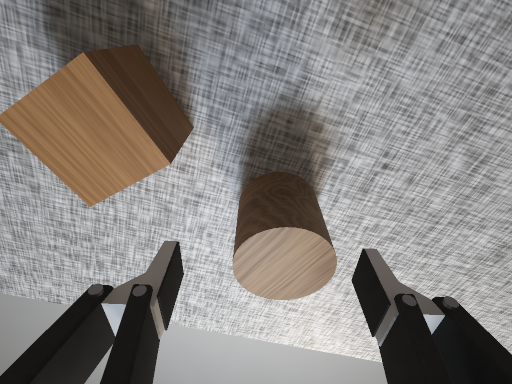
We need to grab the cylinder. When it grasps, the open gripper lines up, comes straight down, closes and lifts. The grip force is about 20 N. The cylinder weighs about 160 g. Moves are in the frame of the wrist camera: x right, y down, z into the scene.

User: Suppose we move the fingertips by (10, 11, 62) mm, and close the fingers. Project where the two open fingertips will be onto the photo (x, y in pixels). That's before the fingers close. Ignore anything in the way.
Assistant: (220, 252) and (337, 256)

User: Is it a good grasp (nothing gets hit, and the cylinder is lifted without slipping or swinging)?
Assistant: Yes.
